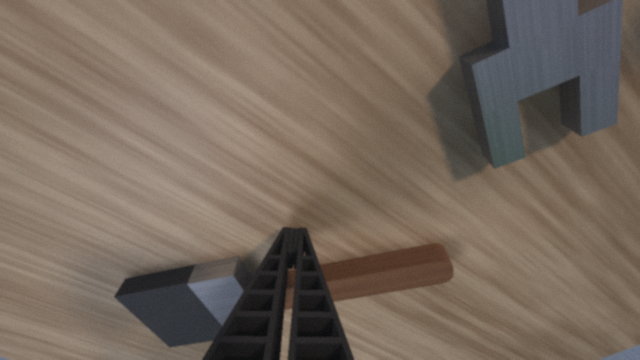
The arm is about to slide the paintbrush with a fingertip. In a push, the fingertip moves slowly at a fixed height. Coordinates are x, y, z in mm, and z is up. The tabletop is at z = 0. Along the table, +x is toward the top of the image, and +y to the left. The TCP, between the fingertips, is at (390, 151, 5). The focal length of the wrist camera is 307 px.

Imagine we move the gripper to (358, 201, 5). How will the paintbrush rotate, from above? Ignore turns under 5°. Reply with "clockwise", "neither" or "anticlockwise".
anticlockwise

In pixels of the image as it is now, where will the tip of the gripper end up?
(208, 278)

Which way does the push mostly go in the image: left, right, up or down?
left
